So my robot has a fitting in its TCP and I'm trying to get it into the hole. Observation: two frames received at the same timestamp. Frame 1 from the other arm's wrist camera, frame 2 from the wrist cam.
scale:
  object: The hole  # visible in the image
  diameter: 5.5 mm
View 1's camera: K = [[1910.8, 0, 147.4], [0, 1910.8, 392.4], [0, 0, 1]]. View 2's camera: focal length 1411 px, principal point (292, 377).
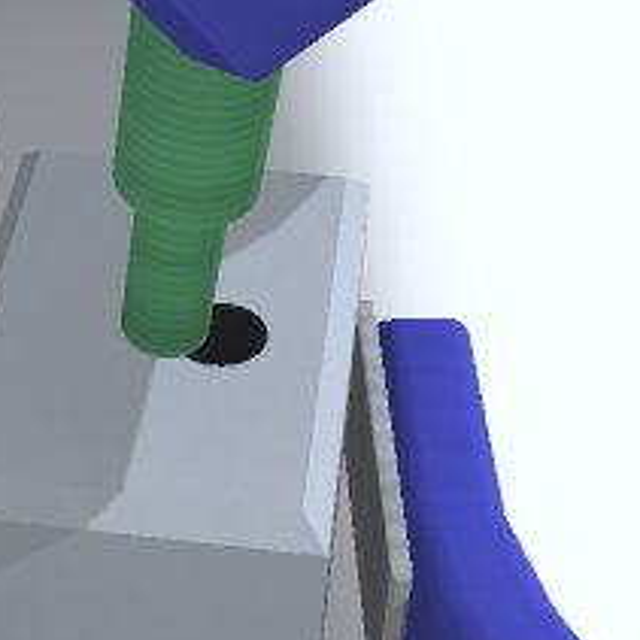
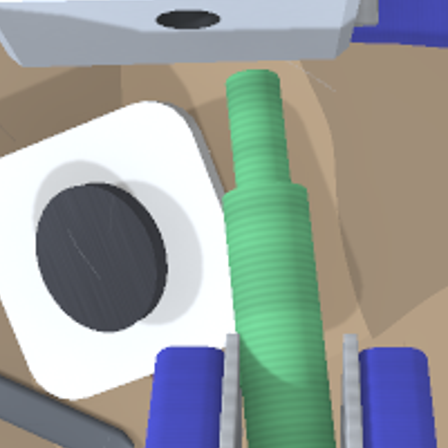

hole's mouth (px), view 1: (219, 333)
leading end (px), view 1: (164, 327)
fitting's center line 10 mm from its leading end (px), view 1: (185, 188)
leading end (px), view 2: (252, 79)
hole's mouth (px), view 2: (188, 19)
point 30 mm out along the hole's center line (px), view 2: (198, 365)
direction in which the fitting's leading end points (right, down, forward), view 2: [-0.11, -0.98, 0.16]
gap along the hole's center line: 4.7 mm
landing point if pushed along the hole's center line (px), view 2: (250, 26)
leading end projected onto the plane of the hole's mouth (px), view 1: (164, 391)
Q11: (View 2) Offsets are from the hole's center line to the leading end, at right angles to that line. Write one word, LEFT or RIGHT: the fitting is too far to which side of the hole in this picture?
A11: RIGHT
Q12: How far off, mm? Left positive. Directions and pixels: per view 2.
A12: -5.4 mm
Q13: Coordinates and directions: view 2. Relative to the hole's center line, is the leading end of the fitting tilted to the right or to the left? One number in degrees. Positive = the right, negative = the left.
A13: -4
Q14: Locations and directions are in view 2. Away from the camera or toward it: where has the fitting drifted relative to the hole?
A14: Away from it
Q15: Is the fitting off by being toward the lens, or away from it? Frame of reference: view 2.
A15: Away from the lens, 2.4 mm.
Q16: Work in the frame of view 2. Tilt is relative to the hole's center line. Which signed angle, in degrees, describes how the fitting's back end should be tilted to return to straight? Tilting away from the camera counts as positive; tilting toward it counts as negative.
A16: +7°
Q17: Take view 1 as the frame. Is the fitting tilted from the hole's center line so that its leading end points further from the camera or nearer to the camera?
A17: further
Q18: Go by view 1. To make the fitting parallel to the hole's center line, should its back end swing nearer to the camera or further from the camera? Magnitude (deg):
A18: further, 5 deg
